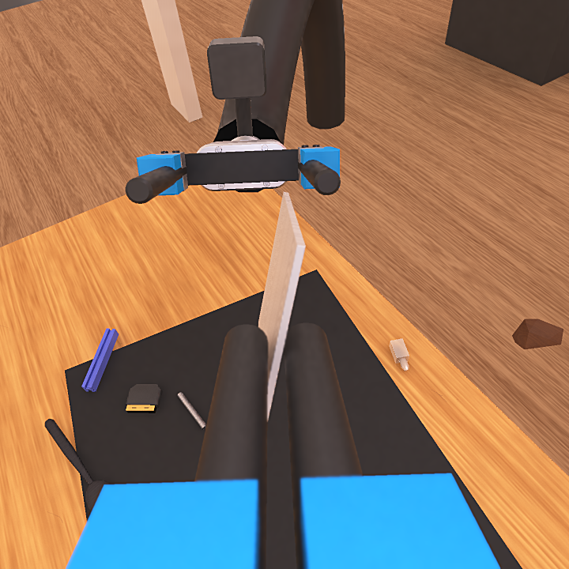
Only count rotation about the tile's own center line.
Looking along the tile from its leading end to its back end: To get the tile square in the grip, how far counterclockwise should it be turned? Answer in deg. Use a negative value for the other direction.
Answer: -12

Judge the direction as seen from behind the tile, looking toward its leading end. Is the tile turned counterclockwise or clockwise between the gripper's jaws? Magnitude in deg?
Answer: clockwise, 12 degrees
